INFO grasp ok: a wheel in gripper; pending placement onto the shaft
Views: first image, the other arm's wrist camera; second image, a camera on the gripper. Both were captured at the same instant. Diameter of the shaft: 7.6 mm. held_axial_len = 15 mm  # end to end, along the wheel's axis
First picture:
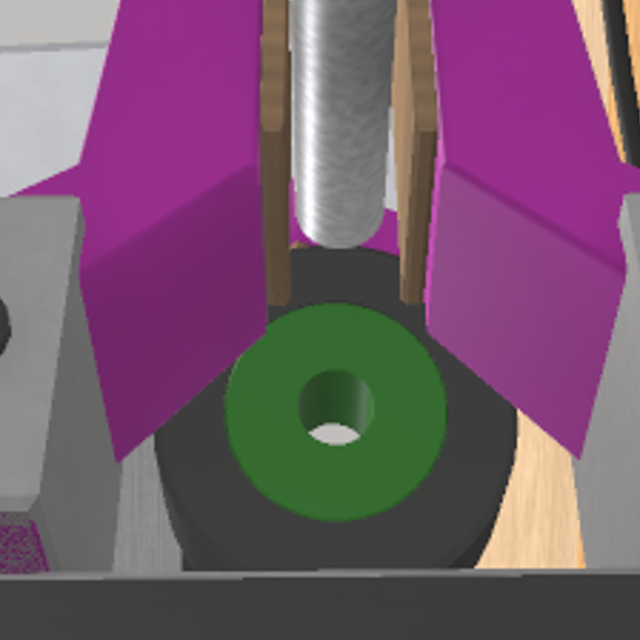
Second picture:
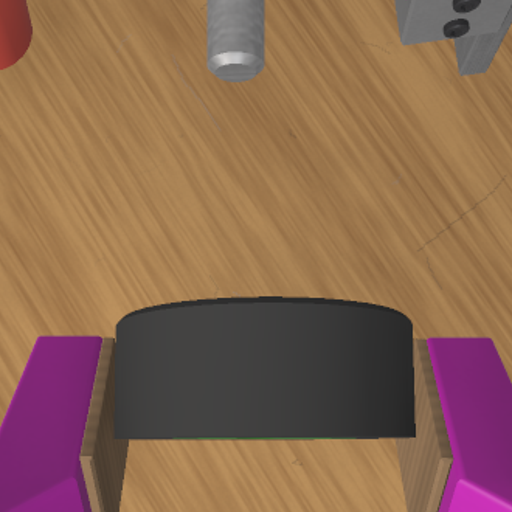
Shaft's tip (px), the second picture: (235, 73)
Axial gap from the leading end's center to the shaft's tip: 33.2 mm
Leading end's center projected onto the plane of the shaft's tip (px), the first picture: (338, 253)
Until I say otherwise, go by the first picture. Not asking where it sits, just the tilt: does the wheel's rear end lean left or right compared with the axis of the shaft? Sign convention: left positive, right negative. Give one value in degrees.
1
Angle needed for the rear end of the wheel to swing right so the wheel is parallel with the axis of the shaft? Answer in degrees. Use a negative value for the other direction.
1
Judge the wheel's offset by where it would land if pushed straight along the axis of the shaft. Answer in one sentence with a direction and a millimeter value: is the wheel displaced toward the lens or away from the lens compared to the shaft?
It is displaced 3.6 mm toward the lens.
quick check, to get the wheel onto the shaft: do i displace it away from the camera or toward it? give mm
away from the camera, 3.6 mm
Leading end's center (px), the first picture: (336, 406)
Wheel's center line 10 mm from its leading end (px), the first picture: (333, 443)
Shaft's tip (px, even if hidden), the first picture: (339, 214)
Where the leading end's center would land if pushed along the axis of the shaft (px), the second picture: (263, 71)
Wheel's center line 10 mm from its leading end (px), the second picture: (264, 401)
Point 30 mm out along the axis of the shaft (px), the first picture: (337, 358)
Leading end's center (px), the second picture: (263, 322)
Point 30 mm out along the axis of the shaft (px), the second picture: (235, 298)
